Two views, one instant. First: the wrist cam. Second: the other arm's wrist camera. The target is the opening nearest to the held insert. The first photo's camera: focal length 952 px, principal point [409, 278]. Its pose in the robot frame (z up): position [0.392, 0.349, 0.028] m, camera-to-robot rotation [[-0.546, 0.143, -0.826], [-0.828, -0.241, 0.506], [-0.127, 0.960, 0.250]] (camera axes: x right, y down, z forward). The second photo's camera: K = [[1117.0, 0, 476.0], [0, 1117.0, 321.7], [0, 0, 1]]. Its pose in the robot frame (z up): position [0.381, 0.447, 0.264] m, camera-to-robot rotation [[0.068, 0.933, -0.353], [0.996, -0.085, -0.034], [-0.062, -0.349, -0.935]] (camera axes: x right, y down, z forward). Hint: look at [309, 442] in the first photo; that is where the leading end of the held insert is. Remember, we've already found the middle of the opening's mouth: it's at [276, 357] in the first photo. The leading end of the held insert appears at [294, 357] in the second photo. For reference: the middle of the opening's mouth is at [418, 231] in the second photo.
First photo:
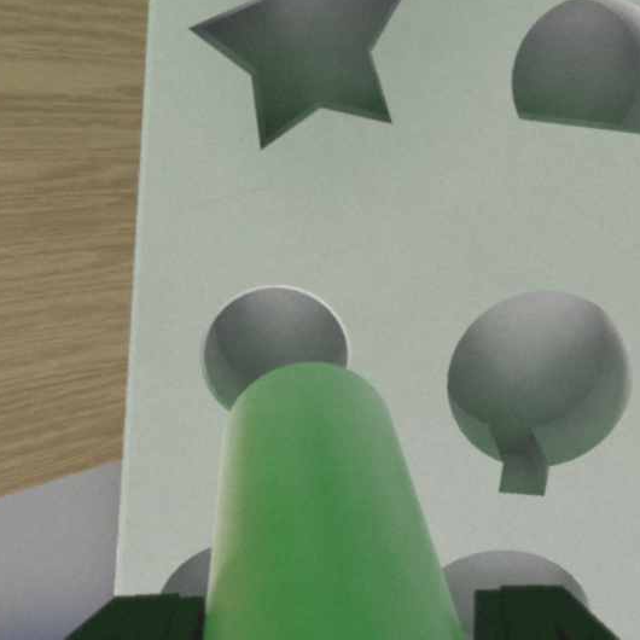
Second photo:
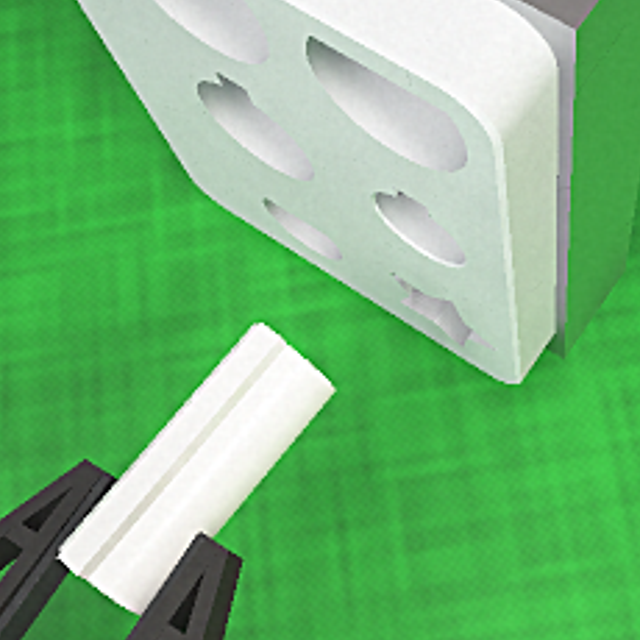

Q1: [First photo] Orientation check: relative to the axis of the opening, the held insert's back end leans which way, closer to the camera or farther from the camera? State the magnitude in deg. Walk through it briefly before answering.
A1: If it were straight, the held insert would be seen about 25° from end-on
It's seen about 25° from end-on
Its back end leans 25 - 25 = 0°
So: 0°

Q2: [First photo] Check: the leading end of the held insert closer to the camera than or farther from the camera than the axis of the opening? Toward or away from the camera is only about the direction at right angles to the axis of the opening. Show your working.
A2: The first photo: tip at [309, 442], opening at [276, 357]
The second photo: tip at [294, 357], opening at [418, 231]
Let g be the gap along the axis, d the offset away from the first photo's camera, and s the offset to the right in the first photo
s ≈ 5.1 mm
In the first photo it looks 8.9 mm out along the axis: 0.34 g + 0.94 d - 0.05 s = 8.9
In the second photo it looks 32.0 mm out along the axis: 0.96 g - 0.27 d + 0.1 s = 32.0
Solving: g = 32.3 mm, d = -1.9 mm
So: closer

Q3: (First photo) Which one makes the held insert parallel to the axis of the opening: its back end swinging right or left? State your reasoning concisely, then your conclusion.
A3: Tip at [309, 442]
30 mm back along its center line: [327, 597]
If it were straight, that would be at [303, 601]
The difference has a component of 23.5 px right
At about 12.36 px/mm, that's 23.5 / 12.36 = 1.9 mm
Its back end leans asin(1.9 / 30) = 4° that way, so its tip points left
So: left

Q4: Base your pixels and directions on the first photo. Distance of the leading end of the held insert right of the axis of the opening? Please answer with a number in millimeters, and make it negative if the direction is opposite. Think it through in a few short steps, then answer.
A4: Tip at [309, 442], opening at [276, 357]
Gap along the axis ≈ 32.3 mm
Pushed straight in, it lands at [313, 346]
Its miss has a component of 35.9 px right
Scale that way ≈ 7.0 px/mm
Offset = 35.9 / 7.0 = 5.1 mm
So: 5.1

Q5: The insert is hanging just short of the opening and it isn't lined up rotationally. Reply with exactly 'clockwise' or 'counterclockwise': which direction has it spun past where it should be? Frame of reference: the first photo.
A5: counterclockwise
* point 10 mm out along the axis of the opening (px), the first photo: [272, 382]
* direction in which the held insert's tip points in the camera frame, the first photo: [-0.15, -0.25, 0.96]
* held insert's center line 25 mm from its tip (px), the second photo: [202, 465]
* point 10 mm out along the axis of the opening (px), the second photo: [387, 272]
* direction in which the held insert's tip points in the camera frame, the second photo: [0.61, -0.76, 0.23]
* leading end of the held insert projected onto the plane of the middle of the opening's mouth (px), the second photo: [397, 222]
